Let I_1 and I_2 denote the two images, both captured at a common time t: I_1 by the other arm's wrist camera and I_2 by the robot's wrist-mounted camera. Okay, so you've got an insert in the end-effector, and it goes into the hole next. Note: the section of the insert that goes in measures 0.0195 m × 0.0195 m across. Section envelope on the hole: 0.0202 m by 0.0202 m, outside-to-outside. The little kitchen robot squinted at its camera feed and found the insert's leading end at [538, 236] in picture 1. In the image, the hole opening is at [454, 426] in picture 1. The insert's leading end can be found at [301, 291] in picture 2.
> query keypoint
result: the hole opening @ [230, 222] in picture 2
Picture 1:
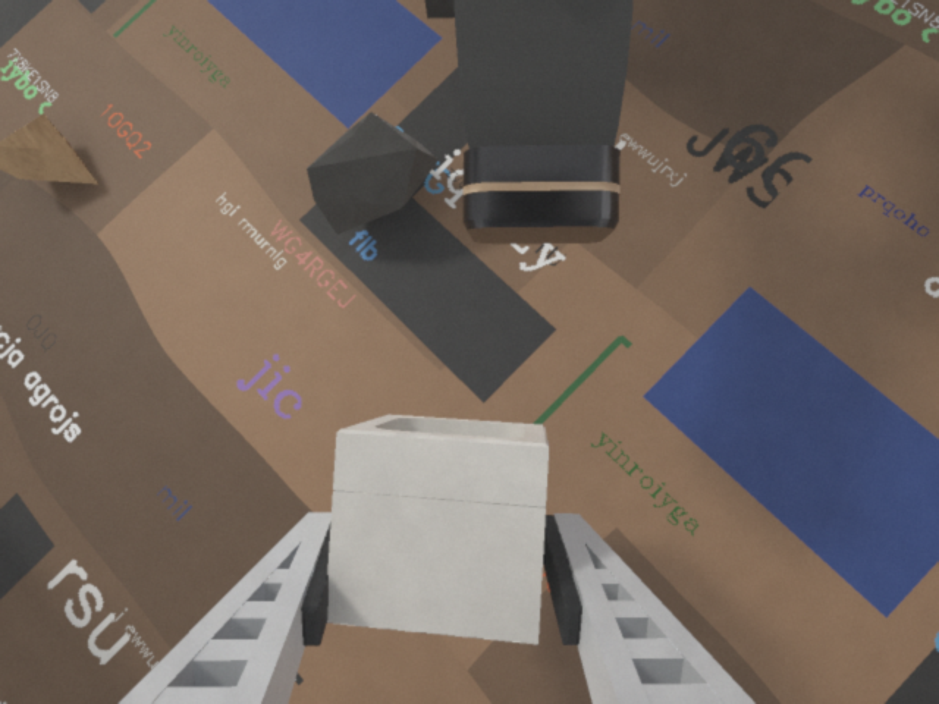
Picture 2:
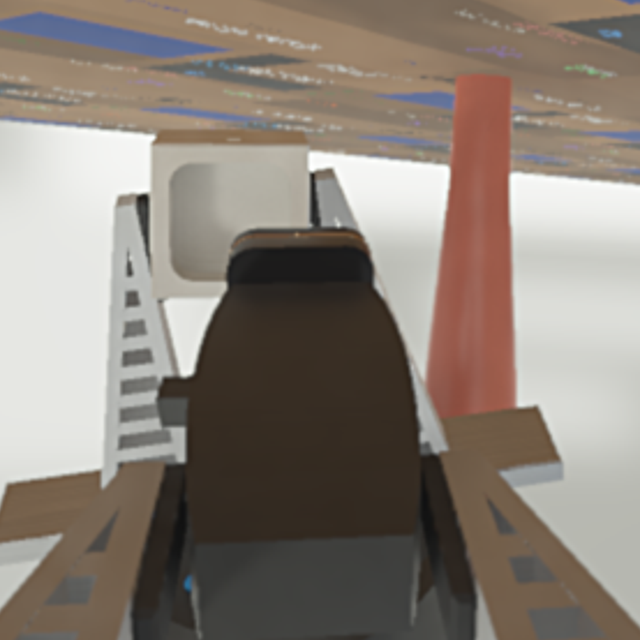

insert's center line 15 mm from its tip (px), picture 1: [540, 123]
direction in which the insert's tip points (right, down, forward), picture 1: [-0.01, 1.00, 0.07]
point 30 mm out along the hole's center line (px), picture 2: [225, 265]
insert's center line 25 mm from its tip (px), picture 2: [302, 366]
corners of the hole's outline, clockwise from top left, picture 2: [167, 162], [291, 163], [290, 280], [169, 282]
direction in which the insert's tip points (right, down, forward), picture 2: [-0.08, -0.27, 0.96]
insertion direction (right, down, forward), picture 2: [-0.13, -0.18, 0.98]
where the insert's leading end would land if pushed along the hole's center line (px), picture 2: [293, 249]
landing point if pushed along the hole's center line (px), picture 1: [527, 435]
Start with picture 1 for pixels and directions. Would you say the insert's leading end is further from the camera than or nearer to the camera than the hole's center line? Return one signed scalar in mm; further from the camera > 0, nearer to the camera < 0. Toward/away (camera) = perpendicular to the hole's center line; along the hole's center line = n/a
-5.3
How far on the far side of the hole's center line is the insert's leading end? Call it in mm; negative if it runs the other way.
-5.3
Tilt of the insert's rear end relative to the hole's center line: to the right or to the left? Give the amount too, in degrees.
2.8° left
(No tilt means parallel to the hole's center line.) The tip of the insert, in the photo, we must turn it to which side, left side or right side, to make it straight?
left
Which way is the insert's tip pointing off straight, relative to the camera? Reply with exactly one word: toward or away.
away
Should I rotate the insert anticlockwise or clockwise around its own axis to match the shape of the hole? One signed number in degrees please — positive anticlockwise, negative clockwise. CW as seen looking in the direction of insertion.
-1.5
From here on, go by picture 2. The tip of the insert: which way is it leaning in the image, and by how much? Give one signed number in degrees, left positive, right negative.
-2.6°
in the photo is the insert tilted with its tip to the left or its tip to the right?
right
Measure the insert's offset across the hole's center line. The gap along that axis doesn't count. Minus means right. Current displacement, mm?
-10.4 mm
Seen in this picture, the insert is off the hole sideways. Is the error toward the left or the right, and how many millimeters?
Toward the right, 10.4 mm
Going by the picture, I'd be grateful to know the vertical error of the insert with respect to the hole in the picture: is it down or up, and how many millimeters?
Down, 4.8 mm
